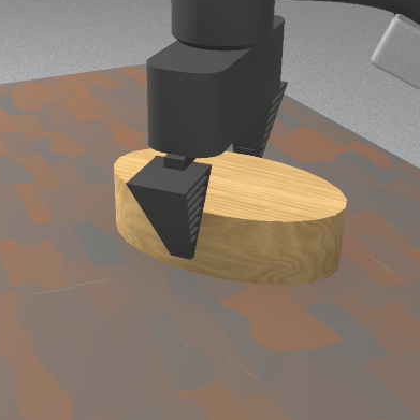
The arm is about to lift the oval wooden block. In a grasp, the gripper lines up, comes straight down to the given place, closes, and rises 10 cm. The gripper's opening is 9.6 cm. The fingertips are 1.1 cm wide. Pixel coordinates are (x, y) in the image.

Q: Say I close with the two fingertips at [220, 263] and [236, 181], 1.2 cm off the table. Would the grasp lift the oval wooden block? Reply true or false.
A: true
